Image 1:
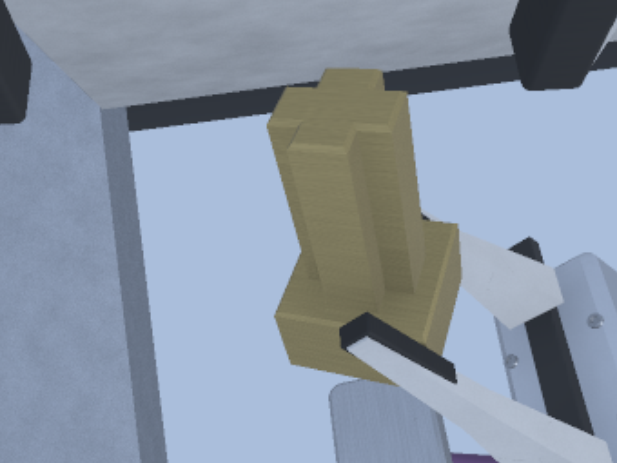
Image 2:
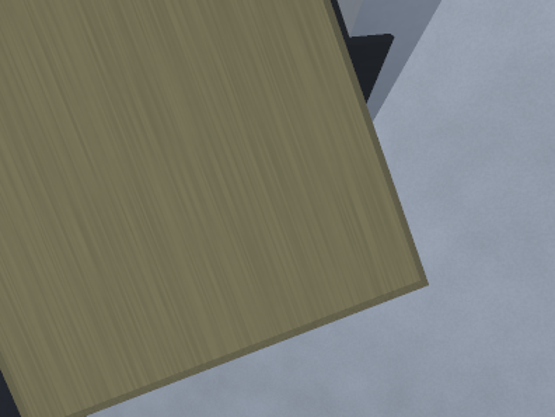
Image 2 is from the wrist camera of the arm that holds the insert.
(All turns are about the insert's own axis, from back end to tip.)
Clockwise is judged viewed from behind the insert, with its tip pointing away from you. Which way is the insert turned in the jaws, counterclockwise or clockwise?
counterclockwise
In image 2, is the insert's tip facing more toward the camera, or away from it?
away
